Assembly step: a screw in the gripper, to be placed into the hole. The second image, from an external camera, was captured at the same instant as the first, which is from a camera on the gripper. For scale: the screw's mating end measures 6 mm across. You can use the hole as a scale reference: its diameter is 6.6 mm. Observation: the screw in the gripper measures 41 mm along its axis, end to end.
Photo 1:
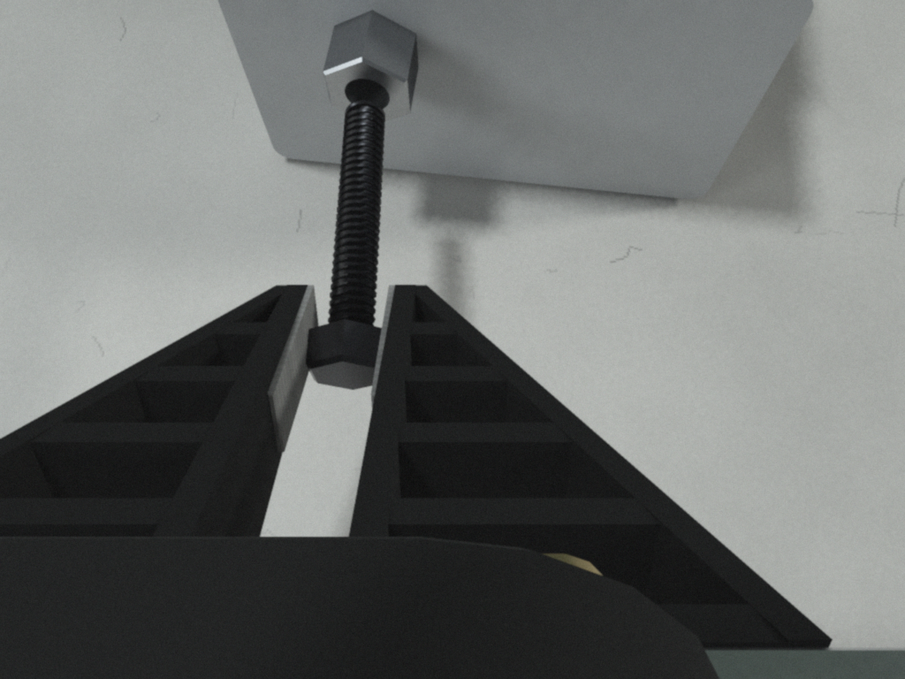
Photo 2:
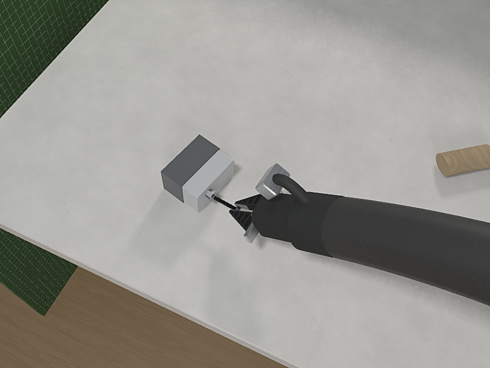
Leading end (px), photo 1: [365, 113]
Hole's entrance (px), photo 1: [367, 95]
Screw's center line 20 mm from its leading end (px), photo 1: [357, 230]
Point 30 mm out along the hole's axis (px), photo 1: [327, 279]
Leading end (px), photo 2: [214, 197]
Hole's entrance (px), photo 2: [213, 196]
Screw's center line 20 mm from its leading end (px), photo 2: [226, 204]
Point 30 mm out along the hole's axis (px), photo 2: [229, 208]
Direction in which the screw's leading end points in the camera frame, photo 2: [-0.86, -0.45, 0.24]
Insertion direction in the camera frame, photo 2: [-0.79, -0.55, 0.27]
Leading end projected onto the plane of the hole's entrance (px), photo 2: [213, 196]
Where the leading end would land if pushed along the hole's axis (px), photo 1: [367, 101]
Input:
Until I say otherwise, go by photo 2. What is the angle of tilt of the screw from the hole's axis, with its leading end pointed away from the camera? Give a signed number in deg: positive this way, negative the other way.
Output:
-1
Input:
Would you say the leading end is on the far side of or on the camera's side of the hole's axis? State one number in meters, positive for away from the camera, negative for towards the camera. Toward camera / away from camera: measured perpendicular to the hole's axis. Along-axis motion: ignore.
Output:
0.0012
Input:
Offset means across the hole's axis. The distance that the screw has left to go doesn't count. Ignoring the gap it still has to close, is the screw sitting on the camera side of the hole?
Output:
No
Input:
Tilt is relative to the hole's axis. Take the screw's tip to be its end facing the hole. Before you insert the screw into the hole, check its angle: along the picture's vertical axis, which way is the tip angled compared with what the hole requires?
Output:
Down
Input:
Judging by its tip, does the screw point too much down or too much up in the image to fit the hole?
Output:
down
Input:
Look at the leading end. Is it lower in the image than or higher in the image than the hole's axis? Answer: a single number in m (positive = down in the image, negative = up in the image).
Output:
0.0006
